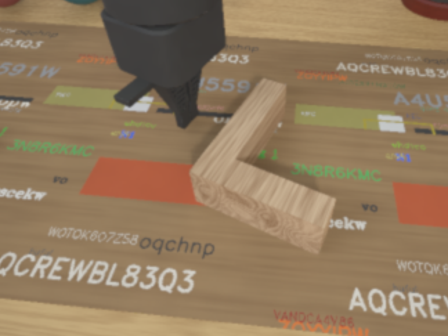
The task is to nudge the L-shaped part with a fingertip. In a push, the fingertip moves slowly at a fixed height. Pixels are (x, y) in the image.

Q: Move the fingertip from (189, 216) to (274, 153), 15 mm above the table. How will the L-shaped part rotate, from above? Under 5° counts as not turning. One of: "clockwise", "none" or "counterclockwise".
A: none
